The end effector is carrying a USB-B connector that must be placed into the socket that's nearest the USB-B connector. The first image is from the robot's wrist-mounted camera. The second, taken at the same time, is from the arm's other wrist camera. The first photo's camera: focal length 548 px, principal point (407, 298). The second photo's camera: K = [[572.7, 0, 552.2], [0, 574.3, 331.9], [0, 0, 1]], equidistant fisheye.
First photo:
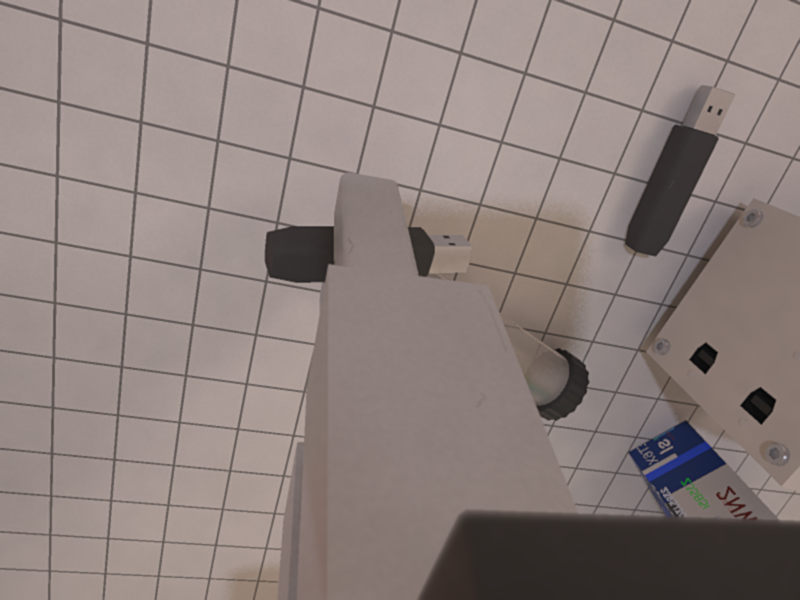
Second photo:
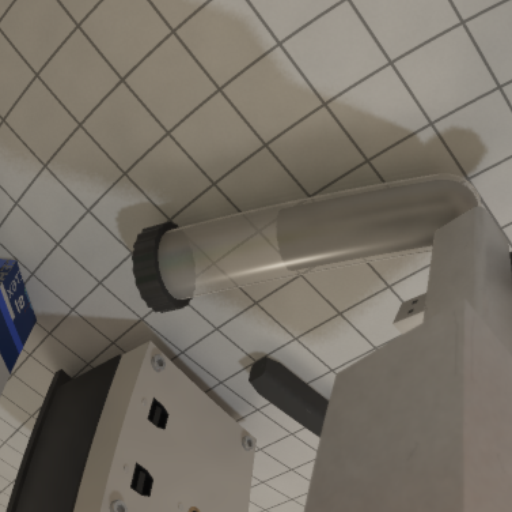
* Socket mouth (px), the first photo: (704, 357)
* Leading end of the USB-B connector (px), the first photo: (464, 252)
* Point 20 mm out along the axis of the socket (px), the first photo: (655, 338)
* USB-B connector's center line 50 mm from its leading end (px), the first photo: (273, 254)
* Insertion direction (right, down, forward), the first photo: [0.90, 0.31, 0.31]
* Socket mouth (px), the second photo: (158, 415)
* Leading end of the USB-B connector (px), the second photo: (405, 322)
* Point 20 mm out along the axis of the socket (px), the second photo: (202, 397)
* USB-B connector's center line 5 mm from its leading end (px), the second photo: (419, 317)
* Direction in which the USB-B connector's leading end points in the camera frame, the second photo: [-0.86, 0.28, 0.42]
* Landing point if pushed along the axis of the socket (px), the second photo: (167, 414)
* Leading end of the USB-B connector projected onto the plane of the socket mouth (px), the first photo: (705, 344)
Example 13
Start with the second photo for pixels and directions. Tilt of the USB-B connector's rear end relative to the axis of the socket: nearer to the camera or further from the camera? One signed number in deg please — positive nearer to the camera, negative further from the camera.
21.5
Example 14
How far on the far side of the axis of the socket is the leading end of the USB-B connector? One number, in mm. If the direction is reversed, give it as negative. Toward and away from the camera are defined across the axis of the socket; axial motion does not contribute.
4
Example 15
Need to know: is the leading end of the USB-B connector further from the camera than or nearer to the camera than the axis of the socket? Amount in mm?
Further, 4 mm
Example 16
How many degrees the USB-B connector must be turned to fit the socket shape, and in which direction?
8.6° counterclockwise
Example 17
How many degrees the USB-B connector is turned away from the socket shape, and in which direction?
8.6° clockwise
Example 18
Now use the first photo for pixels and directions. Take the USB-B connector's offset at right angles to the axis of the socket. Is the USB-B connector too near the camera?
No
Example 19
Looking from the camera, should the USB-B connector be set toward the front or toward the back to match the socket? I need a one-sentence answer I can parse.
It should be set toward the front.
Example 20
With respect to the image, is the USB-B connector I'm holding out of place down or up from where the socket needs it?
up
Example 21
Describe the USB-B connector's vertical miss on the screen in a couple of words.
Too far up
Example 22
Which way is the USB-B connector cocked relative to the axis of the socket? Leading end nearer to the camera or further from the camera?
Further
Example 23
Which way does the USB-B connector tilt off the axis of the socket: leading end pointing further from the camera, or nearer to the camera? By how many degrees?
Further, 11.2°
